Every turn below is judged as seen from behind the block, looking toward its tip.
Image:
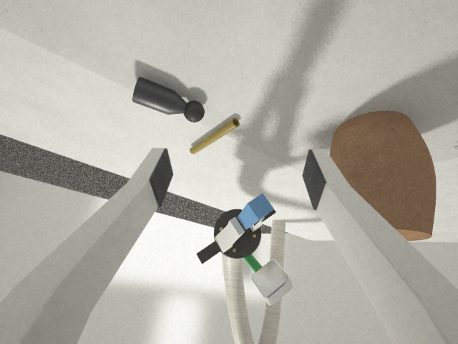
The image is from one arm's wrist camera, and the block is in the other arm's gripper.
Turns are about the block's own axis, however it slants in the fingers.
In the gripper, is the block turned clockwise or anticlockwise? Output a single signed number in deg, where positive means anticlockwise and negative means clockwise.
0
